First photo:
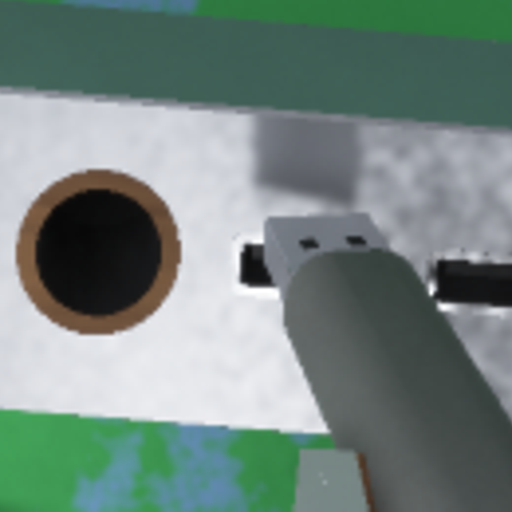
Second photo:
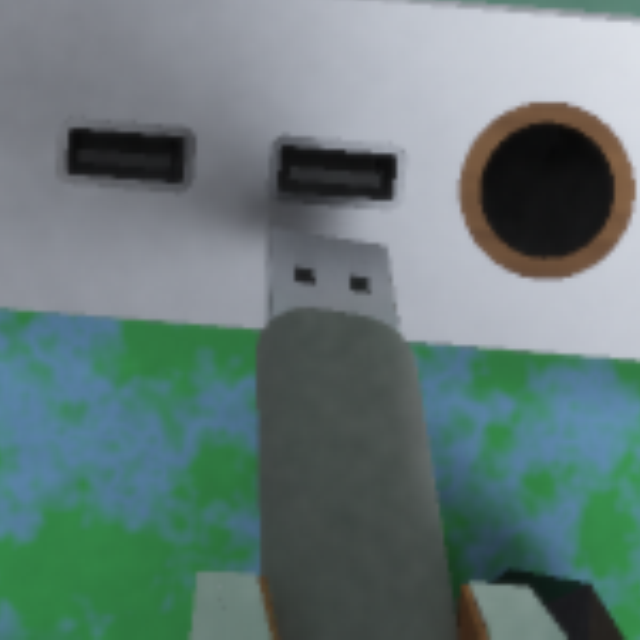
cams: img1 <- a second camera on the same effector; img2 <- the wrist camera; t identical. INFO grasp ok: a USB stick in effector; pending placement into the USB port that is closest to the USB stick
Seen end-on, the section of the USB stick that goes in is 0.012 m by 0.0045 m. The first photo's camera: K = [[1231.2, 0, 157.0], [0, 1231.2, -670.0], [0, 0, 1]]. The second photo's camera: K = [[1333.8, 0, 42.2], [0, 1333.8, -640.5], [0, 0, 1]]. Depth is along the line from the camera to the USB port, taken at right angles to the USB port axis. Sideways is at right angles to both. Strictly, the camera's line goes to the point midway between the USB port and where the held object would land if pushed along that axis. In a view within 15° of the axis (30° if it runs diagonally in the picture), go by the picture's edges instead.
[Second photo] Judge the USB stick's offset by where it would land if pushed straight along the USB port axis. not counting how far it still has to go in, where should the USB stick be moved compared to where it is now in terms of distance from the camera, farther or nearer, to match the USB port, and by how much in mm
nearer, 5.0 mm
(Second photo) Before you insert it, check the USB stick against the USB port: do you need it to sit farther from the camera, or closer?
Closer
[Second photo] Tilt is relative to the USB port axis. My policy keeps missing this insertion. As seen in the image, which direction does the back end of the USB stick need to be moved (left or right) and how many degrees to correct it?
Right, 11 degrees
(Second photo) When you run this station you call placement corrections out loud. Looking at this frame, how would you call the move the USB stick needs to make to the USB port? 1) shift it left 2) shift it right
2
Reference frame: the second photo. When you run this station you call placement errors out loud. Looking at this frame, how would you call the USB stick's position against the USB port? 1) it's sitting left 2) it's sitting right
1
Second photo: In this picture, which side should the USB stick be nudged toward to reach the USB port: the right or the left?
It should be nudged toward the right.
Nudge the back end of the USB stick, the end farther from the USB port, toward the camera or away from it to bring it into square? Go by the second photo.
Toward the camera
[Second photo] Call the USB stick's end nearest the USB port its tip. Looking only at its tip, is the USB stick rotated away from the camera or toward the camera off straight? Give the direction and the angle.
Toward the camera, 5°
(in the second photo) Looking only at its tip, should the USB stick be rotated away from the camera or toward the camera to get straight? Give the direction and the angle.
Away from the camera, 5°
